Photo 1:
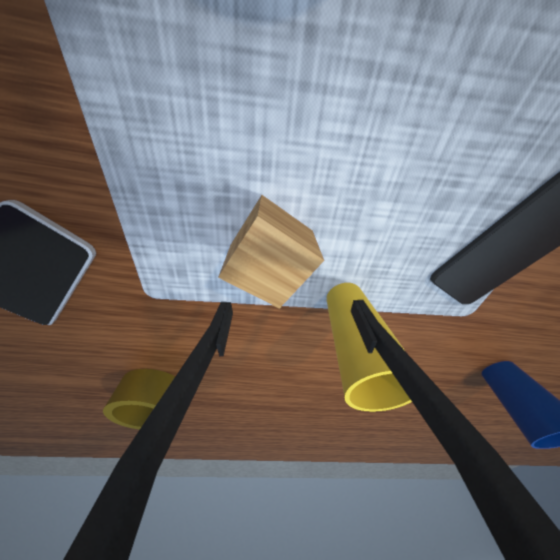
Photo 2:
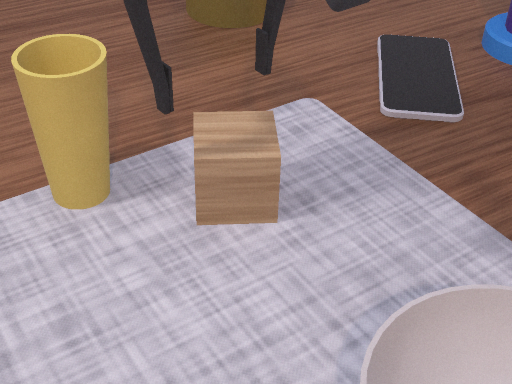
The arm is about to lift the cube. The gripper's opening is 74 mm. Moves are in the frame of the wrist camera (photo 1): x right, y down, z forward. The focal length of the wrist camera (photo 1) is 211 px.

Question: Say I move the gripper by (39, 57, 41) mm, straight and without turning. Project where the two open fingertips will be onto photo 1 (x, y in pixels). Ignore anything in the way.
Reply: (292, 370) and (382, 368)

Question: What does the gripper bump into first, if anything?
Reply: The cup

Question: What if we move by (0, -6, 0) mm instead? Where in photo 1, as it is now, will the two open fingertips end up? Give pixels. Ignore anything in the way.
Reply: (233, 297) and (352, 295)

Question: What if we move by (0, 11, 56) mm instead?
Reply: (246, 312) and (330, 310)

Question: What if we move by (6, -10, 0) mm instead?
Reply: (241, 292) and (360, 290)

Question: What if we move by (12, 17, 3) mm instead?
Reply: (252, 333) and (368, 331)

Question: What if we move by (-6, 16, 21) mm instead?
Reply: (230, 326) and (333, 324)

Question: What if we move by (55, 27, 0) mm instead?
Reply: (321, 350) and (439, 348)

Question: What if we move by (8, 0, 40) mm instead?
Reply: (254, 301) and (344, 299)

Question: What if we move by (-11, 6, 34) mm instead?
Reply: (228, 310) and (322, 308)
